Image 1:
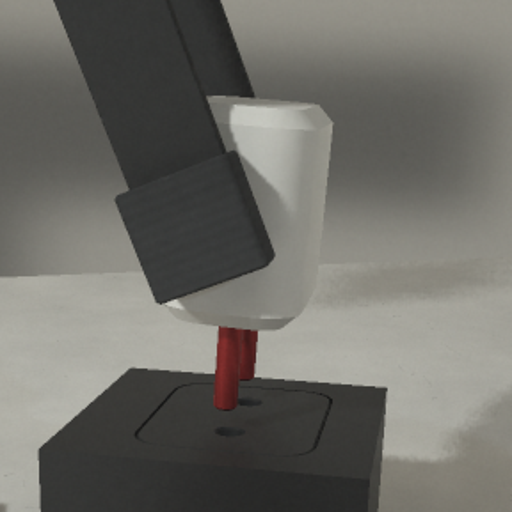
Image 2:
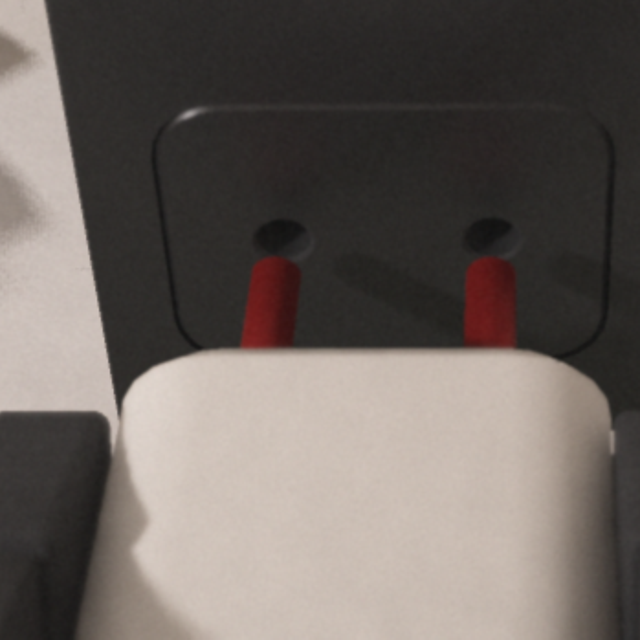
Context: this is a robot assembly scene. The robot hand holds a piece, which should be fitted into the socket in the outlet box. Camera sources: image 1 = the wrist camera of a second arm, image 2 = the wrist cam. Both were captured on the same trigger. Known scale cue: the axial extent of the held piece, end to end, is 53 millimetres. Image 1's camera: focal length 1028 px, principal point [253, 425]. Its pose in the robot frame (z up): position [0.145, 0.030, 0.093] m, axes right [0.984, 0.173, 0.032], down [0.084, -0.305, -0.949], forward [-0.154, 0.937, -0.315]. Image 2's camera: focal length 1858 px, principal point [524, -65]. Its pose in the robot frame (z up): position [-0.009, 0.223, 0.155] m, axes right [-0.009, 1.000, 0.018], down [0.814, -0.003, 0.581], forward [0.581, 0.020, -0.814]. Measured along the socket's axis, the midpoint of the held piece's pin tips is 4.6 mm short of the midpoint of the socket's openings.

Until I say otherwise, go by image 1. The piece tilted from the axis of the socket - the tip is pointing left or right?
Left

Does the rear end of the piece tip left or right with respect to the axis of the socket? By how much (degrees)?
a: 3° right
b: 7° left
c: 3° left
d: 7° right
a

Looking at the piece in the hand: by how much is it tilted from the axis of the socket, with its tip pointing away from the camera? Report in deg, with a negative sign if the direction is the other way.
1

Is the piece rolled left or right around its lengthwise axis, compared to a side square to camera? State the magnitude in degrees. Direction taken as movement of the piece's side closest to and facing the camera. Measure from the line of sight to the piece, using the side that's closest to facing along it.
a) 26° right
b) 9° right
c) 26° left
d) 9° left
d
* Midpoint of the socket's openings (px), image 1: [239, 416]
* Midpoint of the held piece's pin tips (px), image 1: [234, 392]
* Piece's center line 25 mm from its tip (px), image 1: [244, 261]
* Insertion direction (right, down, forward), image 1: [-0.03, 0.95, 0.31]
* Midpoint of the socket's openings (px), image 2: [388, 240]
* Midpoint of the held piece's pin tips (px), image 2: [384, 269]
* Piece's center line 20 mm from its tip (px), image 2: [369, 459]
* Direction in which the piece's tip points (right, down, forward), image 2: [0.00, -0.62, 0.78]
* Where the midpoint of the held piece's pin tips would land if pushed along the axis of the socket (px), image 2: [386, 232]
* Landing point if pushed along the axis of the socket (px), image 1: [233, 415]

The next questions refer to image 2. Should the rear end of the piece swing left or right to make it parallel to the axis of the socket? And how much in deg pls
1° right
